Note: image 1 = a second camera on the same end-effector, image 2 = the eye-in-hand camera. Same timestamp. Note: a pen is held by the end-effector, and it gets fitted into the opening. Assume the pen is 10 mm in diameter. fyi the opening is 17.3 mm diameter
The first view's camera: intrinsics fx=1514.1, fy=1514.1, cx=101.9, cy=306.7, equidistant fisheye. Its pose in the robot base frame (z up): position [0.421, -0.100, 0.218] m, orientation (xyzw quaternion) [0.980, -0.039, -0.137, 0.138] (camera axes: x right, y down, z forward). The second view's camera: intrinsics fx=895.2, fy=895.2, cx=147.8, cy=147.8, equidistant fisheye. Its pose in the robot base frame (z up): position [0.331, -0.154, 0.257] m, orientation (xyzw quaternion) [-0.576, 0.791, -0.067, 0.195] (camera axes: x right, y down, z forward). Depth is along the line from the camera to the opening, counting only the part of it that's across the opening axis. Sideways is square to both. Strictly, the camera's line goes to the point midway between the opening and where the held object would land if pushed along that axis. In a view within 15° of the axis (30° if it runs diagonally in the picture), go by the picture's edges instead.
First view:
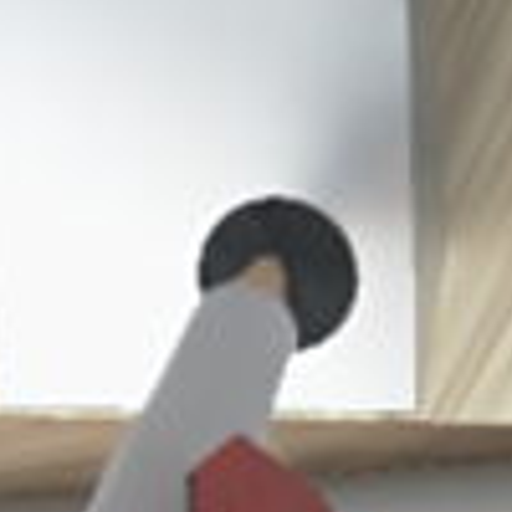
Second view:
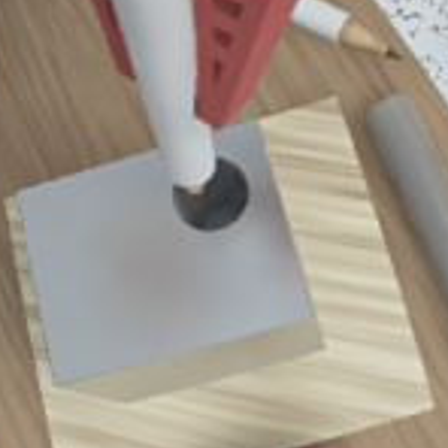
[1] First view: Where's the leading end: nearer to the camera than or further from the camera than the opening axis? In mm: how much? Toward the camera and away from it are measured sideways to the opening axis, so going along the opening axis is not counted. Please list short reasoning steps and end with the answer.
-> The first view: leading end at (275, 253), opening at (276, 277)
The second view: leading end at (196, 194), opening at (210, 193)
Let g be the gap along the axis, d the offset away from the first view's camera, and s the offset to the right in the first view
s ≈ -1.3 mm
In the first view it looks -2.0 mm out along the axis: 0.3 g + 0.95 d + 0.01 s = -2.0
In the second view it looks 1.4 mm out along the axis: 0.33 g - 0.69 d + 0.65 s = 1.4
Solving: g = 1.5 mm, d = -2.6 mm
=> 2.6 mm nearer
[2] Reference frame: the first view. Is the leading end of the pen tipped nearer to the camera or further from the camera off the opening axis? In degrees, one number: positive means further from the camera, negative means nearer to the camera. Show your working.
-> Leading end at (275, 253)
30 mm back along its center line: (221, 381)
If it were straight, that would be at (221, 343)
The difference has a component of 33.6 px further from the camera
At about 11.2 px/mm, that's 33.6 / 11.2 = 3.0 mm
Its back end leans asin(3.0 / 30) = 6° that way, so its leading end points nearer to the camera
=> -6
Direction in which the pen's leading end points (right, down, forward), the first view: [0.25, -0.39, 0.89]
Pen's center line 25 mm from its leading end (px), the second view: (187, 155)
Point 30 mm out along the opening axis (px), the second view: (184, 149)
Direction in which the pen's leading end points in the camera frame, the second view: [0.12, 0.36, 0.93]
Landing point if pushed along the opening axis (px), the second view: (198, 196)
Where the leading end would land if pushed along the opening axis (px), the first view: (277, 250)
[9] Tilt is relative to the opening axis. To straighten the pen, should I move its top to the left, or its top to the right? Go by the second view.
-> Top to the left
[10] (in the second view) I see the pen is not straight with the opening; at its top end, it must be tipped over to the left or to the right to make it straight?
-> It must be tipped to the left.
